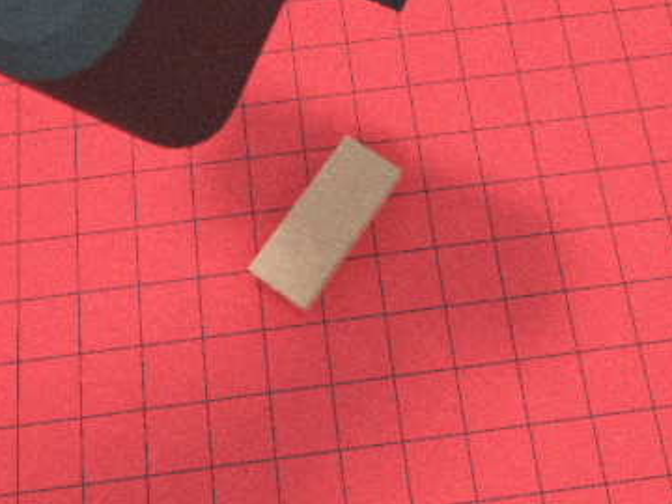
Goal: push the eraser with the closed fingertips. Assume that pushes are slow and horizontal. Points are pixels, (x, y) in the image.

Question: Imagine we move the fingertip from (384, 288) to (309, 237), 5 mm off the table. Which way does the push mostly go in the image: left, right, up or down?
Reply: left

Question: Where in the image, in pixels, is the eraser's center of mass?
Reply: (326, 223)

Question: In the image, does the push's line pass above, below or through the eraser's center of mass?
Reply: Below it

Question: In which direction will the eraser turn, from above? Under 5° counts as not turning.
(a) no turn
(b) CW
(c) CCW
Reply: b
